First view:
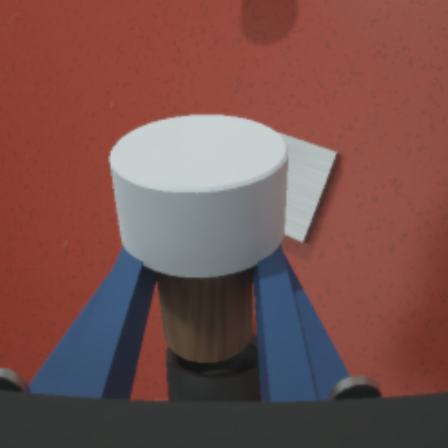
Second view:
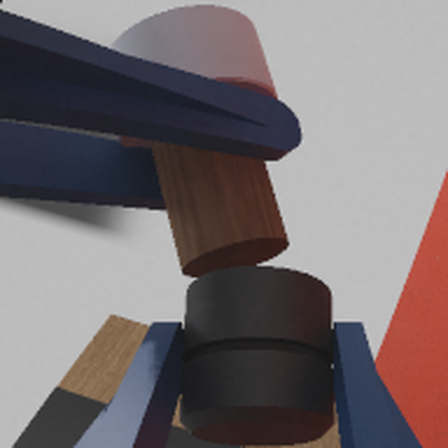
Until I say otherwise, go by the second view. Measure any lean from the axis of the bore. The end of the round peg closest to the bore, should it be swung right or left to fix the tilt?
It should be swung left.

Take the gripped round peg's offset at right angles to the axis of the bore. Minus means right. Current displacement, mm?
4.2 mm

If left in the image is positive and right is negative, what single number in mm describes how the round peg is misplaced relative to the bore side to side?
+4.2 mm

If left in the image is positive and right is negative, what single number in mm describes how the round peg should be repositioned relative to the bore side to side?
-4.2 mm

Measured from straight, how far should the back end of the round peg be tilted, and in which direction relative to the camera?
11°, away from the camera
